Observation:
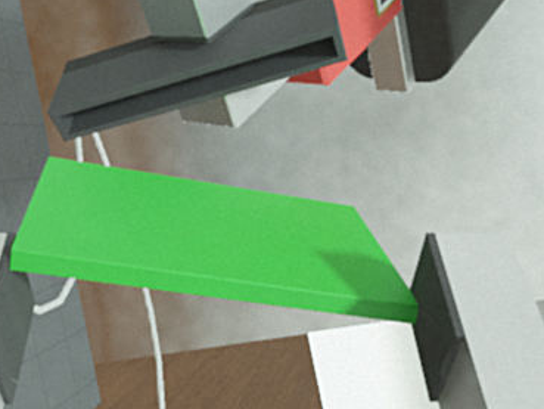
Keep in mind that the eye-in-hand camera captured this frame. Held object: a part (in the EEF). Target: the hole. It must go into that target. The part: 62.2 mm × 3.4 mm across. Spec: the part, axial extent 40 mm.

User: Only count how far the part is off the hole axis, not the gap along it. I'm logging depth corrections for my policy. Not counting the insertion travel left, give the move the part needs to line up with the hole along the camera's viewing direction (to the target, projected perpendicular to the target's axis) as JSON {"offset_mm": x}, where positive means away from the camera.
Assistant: {"offset_mm": -8.8}

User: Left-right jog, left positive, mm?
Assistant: 4.3 mm

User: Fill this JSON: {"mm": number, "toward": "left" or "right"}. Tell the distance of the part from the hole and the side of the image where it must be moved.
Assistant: {"mm": 4.3, "toward": "left"}

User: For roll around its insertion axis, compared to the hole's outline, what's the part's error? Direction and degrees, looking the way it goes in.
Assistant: Clockwise 31.8°

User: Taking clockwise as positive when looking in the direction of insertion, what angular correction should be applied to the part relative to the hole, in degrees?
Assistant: -31.8°

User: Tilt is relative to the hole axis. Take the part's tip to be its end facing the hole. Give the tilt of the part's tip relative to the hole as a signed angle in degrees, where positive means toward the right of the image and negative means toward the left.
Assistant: -5.0°

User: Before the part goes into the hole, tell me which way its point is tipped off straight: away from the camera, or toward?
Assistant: Away

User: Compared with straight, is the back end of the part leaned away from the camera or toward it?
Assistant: Toward the camera

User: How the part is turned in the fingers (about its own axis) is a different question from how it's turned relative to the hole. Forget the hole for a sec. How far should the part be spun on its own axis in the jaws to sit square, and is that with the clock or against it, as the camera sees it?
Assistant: 11.6 degrees against the clock
